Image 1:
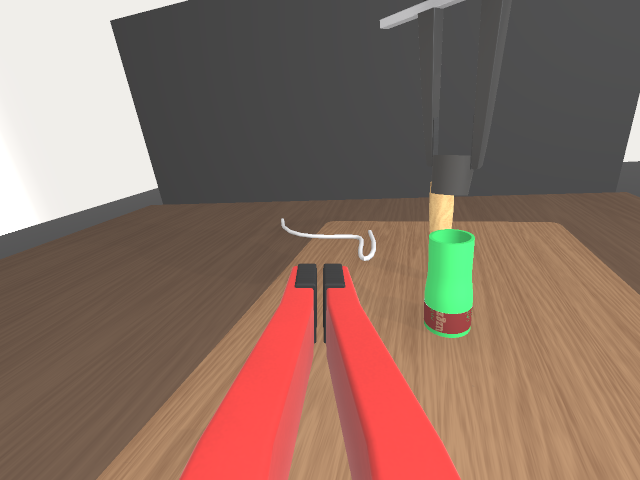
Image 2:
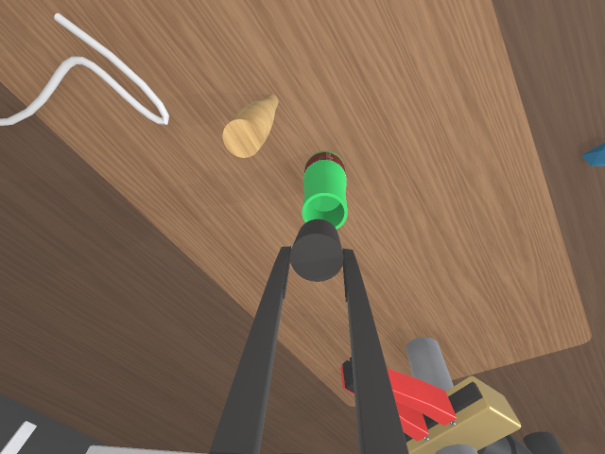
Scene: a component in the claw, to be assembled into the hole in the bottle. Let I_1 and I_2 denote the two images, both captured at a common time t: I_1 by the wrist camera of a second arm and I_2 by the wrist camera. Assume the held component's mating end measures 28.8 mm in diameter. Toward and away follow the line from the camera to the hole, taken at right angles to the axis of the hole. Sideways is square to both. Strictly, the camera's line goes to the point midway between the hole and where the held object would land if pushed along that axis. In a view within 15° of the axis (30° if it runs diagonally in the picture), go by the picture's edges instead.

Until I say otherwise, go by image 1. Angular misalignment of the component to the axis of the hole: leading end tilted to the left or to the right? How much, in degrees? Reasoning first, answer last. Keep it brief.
Leading end at (449, 193)
20 mm back along its center line: (452, 167)
If it were straight, that would be at (450, 167)
The difference has a component of 2.2 px to the right
At about 1.43 px/mm, that's 2.2 / 1.43 = 1.5 mm
Its tail end leans asin(1.5 / 20) = 4° that way, so its leading end points to the left
=> 4° left

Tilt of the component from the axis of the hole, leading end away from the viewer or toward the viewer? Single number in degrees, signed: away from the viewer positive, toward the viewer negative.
-10

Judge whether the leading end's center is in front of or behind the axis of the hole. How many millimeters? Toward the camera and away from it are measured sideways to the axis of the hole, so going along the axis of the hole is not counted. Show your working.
Image 1: leading end at (449, 193), hole at (451, 236)
Image 2: leading end at (318, 238), hole at (324, 213)
Let g be the gap along the axis, d the offset away from image 1's camera, and s the offset to the right in image 1
s ≈ -3.3 mm
In image 1 it looks 32.8 mm out along the axis: 0.93 g + 0.36 d = 32.8
In image 2 it looks 16.2 mm out along the axis: 0.5 g - 0.76 d - 0.41 s = 16.2
Solving: g = 34.1 mm, d = 2.9 mm
=> 2.9 mm behind

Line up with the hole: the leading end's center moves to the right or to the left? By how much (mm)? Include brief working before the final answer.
Leading end at (449, 193), hole at (451, 236)
Gap along the axis ≈ 34.1 mm
Pushed straight in, it lands at (447, 234)
Its miss has a component of 4.4 px to the left
Scale that way ≈ 1.34 px/mm
Offset = 4.4 / 1.34 = 3.3 mm
=> 3.3 mm right
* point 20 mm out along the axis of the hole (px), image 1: (452, 212)
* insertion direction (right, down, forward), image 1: [0.10, 0.93, 0.36]
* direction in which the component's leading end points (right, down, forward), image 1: [-0.04, 0.97, 0.24]
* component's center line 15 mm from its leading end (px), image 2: (317, 248)
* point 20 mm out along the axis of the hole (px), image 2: (324, 227)
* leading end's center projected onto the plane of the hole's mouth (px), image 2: (319, 212)

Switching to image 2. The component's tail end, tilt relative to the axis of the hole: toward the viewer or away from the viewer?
toward

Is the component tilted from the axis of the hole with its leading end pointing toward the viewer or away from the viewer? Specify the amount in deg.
11° away
